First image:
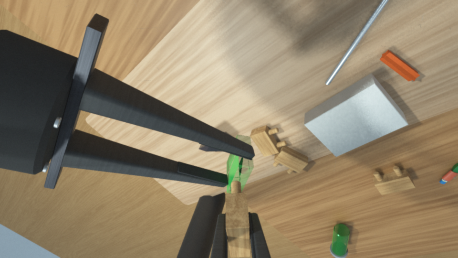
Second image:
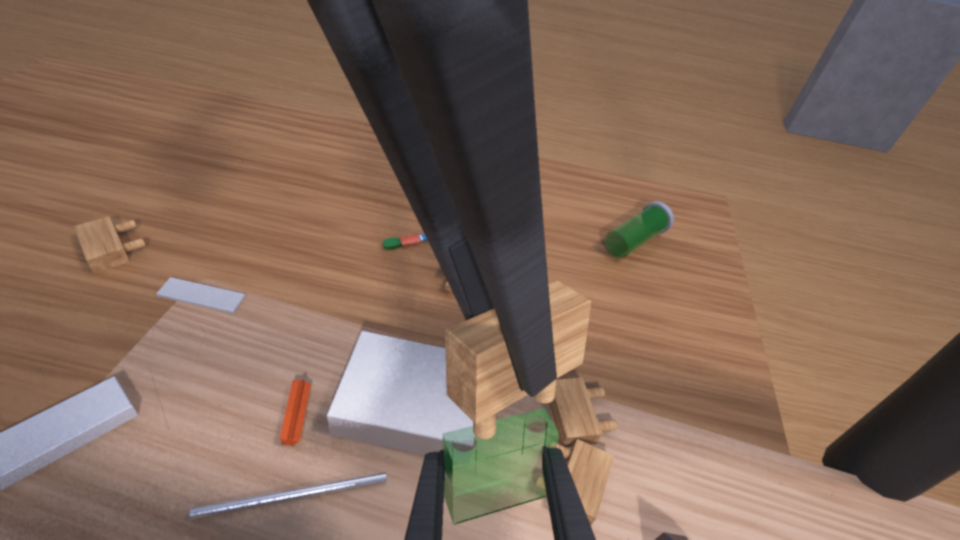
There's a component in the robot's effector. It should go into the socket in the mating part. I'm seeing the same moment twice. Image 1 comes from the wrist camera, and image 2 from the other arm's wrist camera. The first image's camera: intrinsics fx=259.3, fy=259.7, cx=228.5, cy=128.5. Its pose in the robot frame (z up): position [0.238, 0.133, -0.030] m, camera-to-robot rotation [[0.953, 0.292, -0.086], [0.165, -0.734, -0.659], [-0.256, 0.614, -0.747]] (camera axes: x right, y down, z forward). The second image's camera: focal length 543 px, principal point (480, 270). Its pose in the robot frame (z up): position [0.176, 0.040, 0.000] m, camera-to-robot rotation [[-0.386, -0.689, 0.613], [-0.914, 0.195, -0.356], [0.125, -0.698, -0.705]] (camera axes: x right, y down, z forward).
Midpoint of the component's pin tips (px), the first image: (236, 192)
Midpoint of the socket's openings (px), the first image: (239, 180)
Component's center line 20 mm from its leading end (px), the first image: (238, 219)
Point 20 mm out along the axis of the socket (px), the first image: (241, 205)
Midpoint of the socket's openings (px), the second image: (500, 432)
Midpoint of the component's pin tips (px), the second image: (515, 413)
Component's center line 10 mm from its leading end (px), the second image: (516, 387)
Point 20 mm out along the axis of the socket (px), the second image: (503, 381)
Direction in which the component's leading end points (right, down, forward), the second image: [-0.01, 0.86, 0.51]
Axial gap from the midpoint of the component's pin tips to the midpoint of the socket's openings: 7.8 mm
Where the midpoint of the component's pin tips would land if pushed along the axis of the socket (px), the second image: (513, 432)
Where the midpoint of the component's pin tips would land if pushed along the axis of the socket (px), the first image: (236, 183)
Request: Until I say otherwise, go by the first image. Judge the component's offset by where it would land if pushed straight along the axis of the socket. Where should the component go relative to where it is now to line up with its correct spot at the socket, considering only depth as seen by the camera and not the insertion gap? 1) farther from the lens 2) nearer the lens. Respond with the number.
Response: 2
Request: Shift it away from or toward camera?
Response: Toward
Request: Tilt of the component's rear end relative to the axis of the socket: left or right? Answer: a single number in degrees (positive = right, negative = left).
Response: 0
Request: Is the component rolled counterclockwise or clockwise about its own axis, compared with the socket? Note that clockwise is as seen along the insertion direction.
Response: Counterclockwise
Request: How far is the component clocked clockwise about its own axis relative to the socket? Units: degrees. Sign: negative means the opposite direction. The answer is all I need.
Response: -19
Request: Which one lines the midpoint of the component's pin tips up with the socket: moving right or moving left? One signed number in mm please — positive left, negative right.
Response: -2.4
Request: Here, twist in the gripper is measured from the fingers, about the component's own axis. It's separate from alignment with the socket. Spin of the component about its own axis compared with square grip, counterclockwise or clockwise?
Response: Counterclockwise
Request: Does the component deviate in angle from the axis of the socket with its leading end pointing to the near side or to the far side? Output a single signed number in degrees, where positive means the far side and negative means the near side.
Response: 0
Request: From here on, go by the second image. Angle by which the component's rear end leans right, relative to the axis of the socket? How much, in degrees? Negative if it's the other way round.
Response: 0
